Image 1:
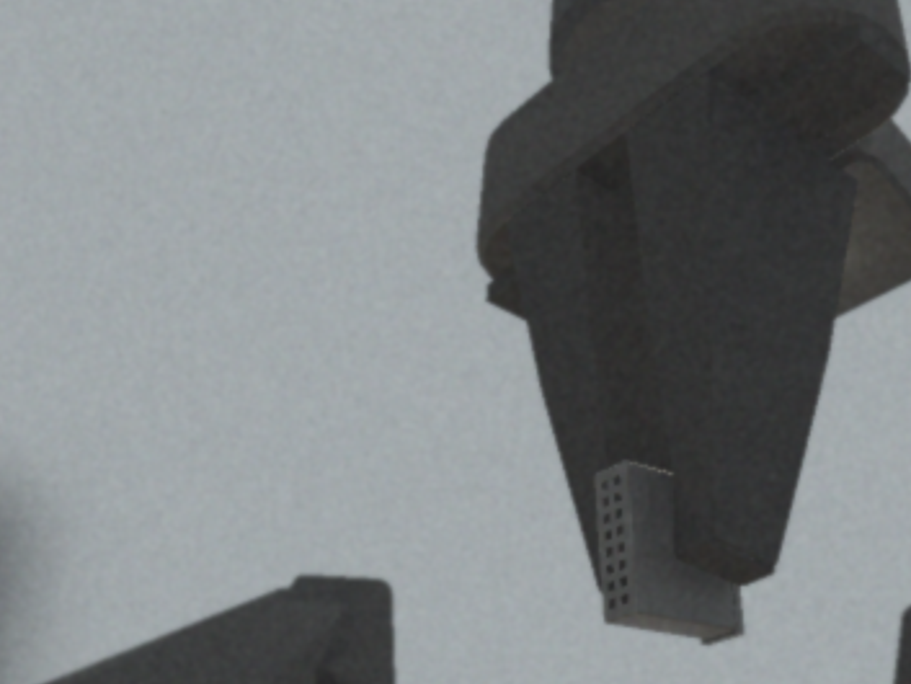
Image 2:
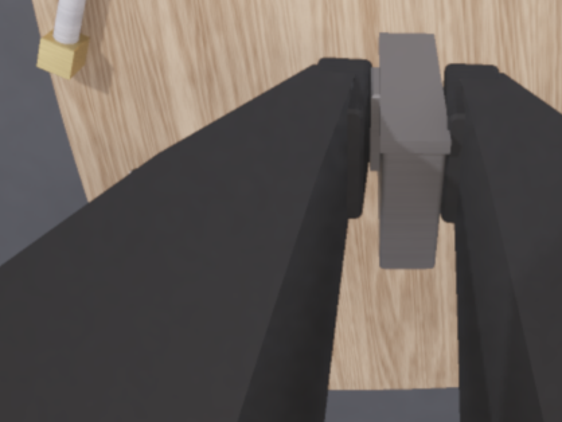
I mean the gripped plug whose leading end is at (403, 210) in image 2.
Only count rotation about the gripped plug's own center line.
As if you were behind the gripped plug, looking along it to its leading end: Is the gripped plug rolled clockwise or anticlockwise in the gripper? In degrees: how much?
anticlockwise, 4°

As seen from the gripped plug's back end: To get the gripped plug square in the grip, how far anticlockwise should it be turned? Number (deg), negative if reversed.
-4

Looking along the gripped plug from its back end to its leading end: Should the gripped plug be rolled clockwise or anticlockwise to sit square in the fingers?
clockwise

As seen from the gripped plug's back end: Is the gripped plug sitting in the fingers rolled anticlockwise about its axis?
yes
